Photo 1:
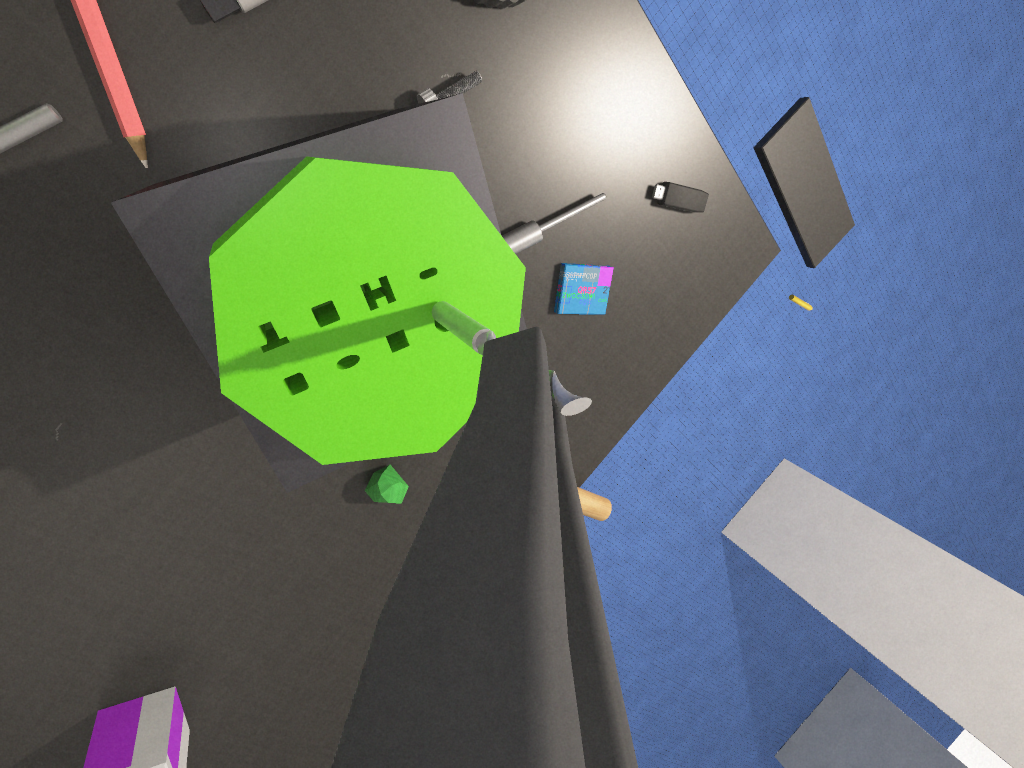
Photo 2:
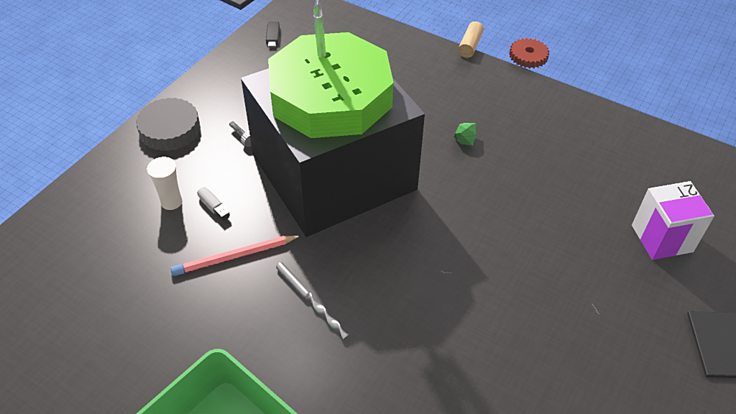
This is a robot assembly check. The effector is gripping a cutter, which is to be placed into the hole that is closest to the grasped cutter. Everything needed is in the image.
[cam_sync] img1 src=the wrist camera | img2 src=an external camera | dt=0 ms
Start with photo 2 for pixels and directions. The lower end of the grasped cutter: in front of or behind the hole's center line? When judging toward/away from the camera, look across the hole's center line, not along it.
in front
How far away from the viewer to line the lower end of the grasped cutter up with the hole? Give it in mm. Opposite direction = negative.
2
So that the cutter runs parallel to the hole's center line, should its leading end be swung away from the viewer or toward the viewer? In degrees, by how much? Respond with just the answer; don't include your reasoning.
0 degrees
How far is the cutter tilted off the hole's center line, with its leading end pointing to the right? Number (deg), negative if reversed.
2
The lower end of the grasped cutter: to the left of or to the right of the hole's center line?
left
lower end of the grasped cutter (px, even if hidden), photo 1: (441, 311)
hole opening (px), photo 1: (445, 321)
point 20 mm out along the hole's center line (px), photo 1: (465, 338)
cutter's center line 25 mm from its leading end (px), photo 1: (466, 329)
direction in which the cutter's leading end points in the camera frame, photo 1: [-0.41, -0.32, 0.85]
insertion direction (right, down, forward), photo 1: [-0.41, -0.36, 0.84]
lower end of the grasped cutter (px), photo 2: (321, 55)
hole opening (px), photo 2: (326, 54)
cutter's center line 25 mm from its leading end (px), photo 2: (319, 30)
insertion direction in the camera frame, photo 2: [-0.01, 0.65, 0.76]
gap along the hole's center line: 1 mm
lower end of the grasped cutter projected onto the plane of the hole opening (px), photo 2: (321, 56)
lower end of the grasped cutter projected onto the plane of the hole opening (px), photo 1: (440, 310)
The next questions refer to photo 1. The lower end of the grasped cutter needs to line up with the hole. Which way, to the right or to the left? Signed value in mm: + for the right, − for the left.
1
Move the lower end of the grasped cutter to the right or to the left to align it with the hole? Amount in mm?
1 mm right
